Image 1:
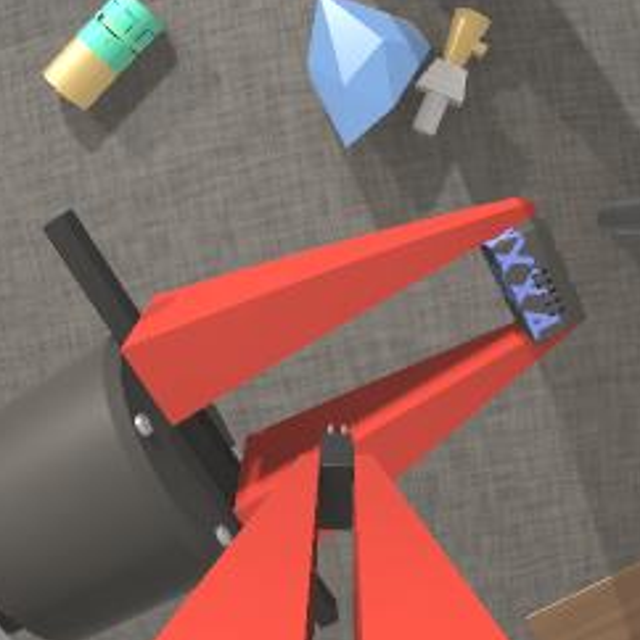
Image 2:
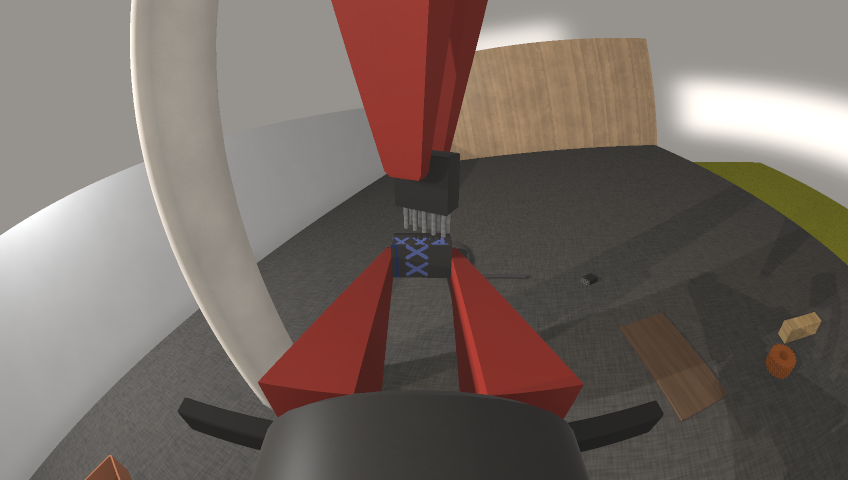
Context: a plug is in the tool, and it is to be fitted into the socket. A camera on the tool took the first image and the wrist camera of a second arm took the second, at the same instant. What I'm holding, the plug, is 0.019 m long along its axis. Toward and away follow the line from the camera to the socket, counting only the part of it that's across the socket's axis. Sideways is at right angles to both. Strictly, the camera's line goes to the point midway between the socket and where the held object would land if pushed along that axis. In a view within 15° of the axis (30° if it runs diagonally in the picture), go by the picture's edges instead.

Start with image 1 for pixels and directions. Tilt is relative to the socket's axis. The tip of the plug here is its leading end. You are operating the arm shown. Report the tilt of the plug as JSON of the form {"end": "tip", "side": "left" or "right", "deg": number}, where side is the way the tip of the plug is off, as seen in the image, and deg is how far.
{"end": "tip", "side": "right", "deg": 4.8}
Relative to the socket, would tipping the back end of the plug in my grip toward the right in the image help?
Yes
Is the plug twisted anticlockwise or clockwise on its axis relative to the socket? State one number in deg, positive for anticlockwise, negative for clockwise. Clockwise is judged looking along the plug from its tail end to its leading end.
-29.5
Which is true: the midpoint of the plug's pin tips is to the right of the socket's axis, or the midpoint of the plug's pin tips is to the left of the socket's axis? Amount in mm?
Left, 55.6 mm
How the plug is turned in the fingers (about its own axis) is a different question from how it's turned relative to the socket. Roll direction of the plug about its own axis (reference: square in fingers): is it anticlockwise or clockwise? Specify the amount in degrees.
0.0°
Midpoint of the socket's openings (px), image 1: x=548, y=293
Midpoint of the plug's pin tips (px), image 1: x=336, y=450
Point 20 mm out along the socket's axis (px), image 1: x=579, y=319
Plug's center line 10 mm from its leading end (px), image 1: x=336, y=474
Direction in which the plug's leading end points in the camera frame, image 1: [0.00, -0.45, 0.89]
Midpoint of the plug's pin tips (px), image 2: x=426, y=230
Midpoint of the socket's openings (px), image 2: x=428, y=237
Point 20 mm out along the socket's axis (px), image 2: x=428, y=193
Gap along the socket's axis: 25.0 mm
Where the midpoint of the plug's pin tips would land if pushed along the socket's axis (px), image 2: x=425, y=313
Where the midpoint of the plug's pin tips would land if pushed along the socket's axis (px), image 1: x=328, y=402
